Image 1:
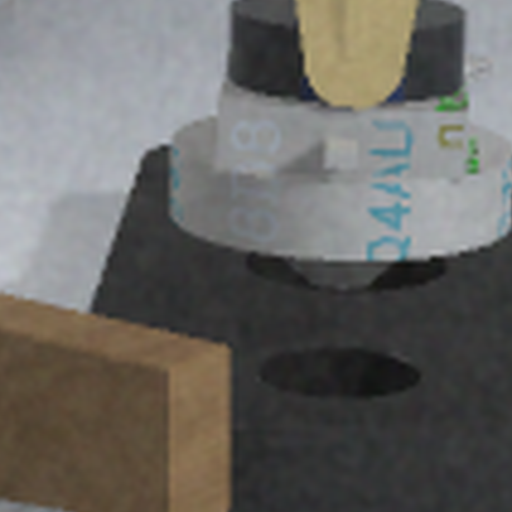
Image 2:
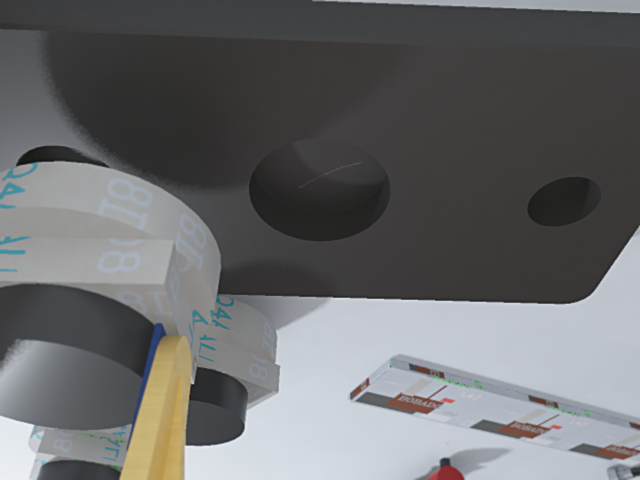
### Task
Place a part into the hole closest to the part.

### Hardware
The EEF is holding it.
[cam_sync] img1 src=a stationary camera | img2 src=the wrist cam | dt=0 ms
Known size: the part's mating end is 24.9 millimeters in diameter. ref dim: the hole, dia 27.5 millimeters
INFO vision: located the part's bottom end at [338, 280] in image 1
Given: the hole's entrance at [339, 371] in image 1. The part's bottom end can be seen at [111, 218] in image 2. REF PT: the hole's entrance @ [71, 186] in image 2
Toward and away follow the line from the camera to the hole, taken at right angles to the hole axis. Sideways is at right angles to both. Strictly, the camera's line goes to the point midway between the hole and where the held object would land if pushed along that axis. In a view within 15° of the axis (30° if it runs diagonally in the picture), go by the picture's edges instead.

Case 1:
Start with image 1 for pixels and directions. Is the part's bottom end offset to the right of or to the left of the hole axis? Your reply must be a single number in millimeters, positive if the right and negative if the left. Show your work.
Tip at [338, 280], hole at [339, 371]
Gap along the axis ≈ 12.0 mm
Pushed straight in, it lands at [337, 346]
Its miss has a component of 3.5 px to the left
Scale that way ≈ 5.86 px/mm
Offset = 3.5 / 5.86 = 0.6 mm
Final answer: -0.6
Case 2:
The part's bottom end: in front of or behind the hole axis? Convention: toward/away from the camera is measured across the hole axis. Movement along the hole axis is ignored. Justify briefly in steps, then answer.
Image 1: tip at [338, 280], hole at [339, 371]
Image 2: tip at [111, 218], hole at [71, 186]
Let g be the gap along the axis, d the offset away from image 1's camera, and s the offset to the right in image 1
s ≈ -0.6 mm
In image 1 it looks 15.7 mm out along the axis: 0.95 g + 0.31 d = 15.7
In image 2 it looks 11.5 mm across the axis (right is positive): 0.84 d + 0.54 s = 11.5
Solving: g = 11.9 mm, d = 14.1 mm
Final answer: behind
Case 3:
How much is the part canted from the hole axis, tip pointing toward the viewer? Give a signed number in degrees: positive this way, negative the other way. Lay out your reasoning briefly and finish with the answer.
If it were straight, the part would be seen about 74° from end-on
It's seen about 74° from end-on
Its tail end leans 74 - 74 = 0°
Final answer: 0
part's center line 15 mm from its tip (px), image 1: [341, 195]
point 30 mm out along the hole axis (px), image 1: [344, 199]
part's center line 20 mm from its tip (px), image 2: [90, 281]
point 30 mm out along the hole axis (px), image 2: [32, 274]
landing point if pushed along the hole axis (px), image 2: [123, 186]
